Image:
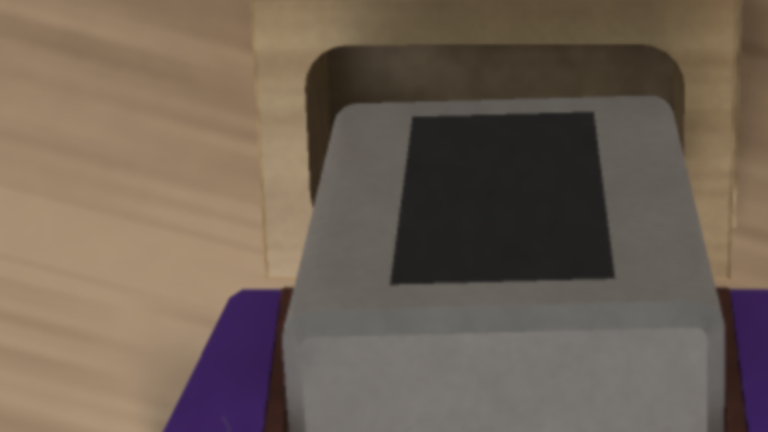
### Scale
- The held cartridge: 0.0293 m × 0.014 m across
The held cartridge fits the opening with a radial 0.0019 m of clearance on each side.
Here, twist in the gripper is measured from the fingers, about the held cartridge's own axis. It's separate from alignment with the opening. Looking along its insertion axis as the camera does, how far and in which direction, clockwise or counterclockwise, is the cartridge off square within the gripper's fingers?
It's 2° counterclockwise off square in the fingers.
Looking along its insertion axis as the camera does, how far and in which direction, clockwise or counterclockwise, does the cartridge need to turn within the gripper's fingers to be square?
It needs to turn 2° clockwise in the fingers.
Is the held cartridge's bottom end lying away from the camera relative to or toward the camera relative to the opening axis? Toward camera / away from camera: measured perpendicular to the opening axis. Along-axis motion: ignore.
away
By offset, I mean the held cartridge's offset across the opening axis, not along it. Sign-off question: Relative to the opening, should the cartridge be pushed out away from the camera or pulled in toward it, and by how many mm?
In toward the camera, 2.0 mm
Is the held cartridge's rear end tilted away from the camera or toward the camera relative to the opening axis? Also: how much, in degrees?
away, 1°
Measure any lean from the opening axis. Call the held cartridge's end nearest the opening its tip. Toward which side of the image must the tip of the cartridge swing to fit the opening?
Right
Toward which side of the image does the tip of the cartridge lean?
Left
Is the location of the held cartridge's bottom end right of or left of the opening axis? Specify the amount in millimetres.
right, 1.1 mm
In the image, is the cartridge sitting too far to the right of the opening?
Yes
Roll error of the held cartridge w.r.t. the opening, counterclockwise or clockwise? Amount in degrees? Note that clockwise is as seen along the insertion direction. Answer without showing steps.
counterclockwise, 1°
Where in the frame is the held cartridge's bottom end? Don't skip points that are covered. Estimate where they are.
(505, 170)
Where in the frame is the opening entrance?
(495, 141)
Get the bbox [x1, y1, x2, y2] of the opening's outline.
[302, 43, 685, 235]
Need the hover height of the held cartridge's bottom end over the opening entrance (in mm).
1.5 mm
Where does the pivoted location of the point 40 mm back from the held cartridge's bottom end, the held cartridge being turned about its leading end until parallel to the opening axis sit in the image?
(489, 379)
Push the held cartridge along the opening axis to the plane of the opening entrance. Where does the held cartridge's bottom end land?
(506, 163)
